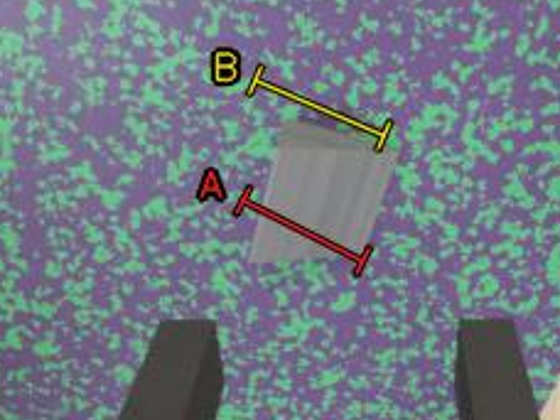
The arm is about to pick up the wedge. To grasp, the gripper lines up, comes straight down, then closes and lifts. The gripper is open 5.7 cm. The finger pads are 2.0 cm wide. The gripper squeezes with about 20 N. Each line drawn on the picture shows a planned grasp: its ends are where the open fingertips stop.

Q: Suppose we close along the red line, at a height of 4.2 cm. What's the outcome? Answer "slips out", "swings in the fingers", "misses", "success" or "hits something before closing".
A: misses
